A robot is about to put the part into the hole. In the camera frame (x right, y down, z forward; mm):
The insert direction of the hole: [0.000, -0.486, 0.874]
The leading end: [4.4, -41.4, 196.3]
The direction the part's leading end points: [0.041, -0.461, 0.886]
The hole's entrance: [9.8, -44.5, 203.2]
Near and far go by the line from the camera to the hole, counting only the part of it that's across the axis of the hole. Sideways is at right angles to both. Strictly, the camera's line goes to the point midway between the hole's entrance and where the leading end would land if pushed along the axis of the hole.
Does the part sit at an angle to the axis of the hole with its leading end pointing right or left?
right
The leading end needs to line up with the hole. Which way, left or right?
right
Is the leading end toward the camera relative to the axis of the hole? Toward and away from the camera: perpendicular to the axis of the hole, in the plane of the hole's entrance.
yes
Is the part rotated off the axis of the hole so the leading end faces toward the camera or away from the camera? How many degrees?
2° away
